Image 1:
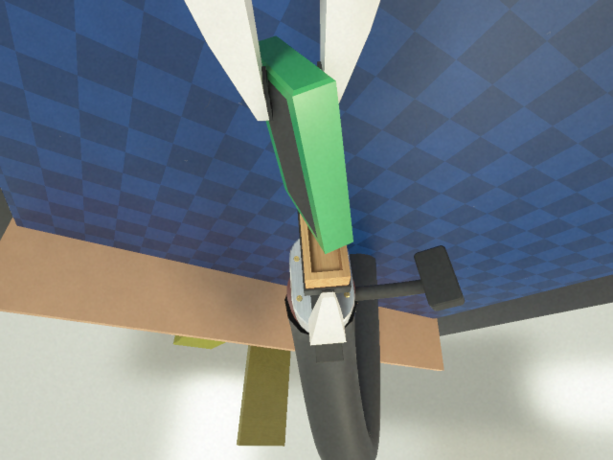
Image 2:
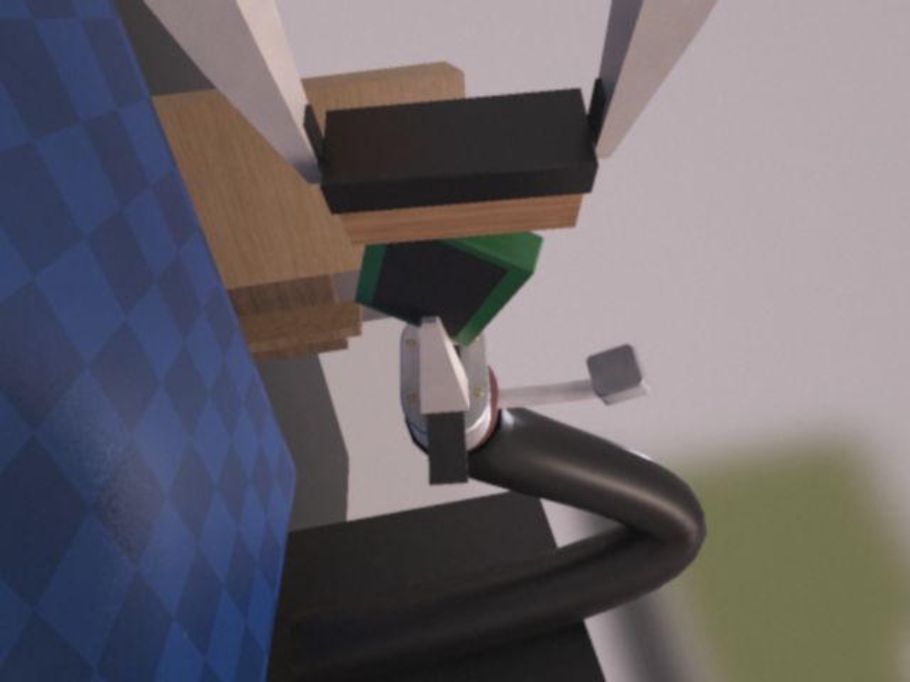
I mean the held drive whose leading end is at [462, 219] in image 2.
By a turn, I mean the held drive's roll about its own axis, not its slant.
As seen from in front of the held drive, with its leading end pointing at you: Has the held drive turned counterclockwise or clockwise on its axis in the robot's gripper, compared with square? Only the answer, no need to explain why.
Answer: clockwise
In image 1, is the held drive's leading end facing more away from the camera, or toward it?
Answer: away
